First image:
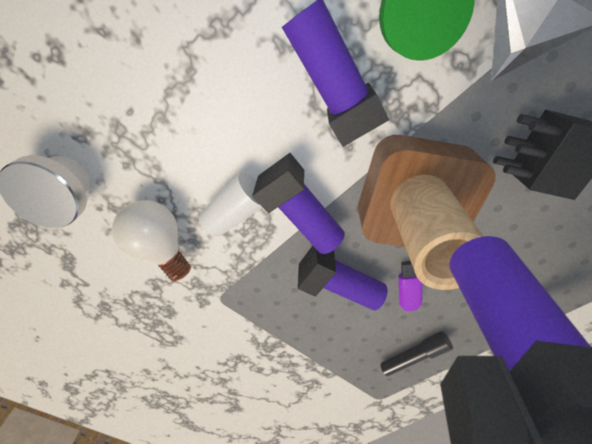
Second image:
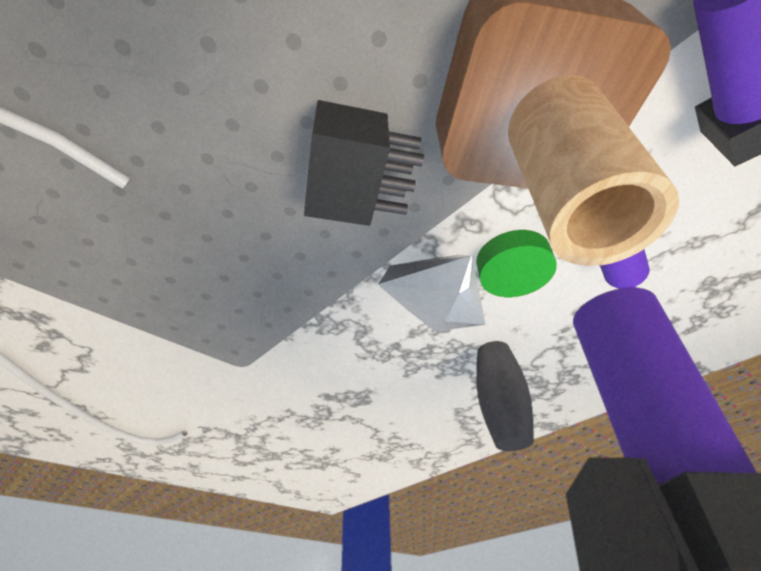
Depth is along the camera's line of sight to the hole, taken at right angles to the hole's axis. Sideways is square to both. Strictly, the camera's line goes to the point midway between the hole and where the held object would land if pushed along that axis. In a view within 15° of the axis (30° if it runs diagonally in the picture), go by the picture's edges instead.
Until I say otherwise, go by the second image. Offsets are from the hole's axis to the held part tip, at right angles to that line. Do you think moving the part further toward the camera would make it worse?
No
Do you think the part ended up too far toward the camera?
No
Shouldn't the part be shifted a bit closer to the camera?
Yes
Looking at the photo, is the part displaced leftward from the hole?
Yes
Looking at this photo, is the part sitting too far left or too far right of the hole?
It's sitting too far left.
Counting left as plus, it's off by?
9.4 mm
